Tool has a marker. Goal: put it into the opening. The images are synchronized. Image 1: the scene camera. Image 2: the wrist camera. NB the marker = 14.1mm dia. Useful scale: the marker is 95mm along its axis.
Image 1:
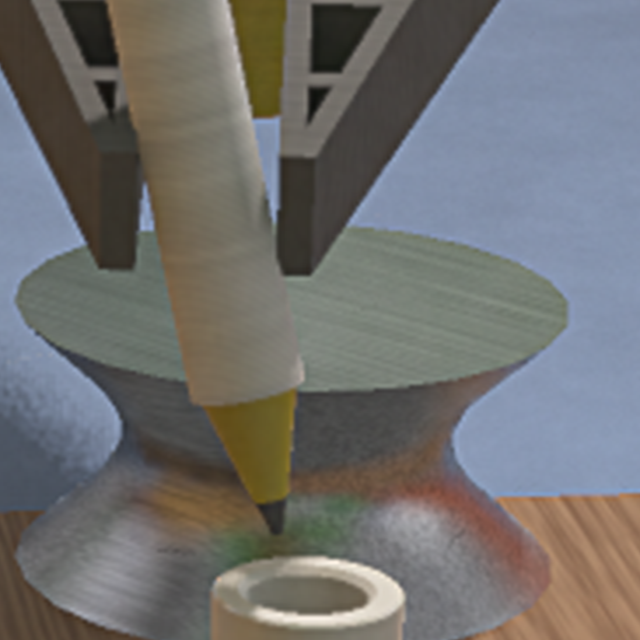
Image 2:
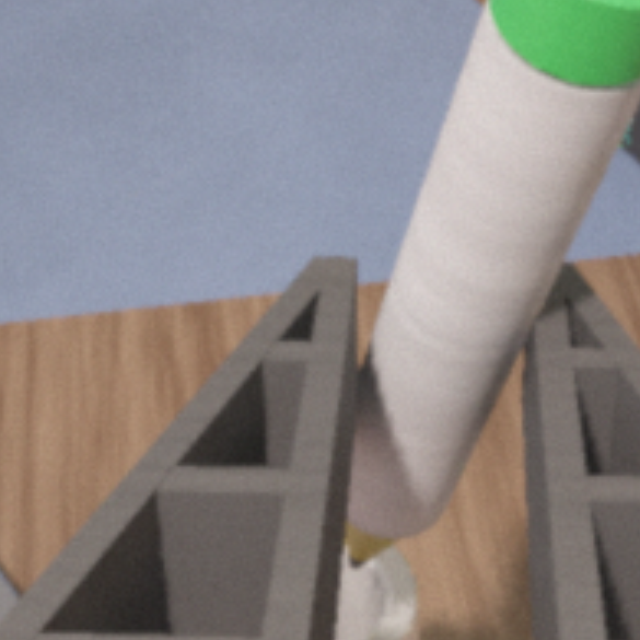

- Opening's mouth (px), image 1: (307, 590)
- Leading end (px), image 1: (277, 534)
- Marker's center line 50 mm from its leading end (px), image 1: (196, 139)
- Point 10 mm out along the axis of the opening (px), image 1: (310, 513)
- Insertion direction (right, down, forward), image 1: [0.02, 0.94, 0.33]
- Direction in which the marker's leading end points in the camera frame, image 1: [0.22, 0.96, 0.19]
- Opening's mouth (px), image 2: (325, 596)
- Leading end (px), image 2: (354, 564)
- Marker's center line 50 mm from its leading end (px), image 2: (458, 311)
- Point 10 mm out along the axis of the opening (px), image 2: (321, 547)
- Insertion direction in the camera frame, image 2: [-0.02, 0.69, 0.72]
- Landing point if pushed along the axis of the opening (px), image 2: (356, 598)
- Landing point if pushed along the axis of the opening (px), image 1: (276, 588)
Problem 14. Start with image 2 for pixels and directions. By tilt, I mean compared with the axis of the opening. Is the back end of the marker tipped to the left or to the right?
right
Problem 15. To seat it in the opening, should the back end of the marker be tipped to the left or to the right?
left
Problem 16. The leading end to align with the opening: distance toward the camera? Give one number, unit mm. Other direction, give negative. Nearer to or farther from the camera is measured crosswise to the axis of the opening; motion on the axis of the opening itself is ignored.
-1
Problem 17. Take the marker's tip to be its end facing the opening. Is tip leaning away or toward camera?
away
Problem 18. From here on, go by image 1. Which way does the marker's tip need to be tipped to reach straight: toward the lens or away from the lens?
Away from the lens, by 6°.
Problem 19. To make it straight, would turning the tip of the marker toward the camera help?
No
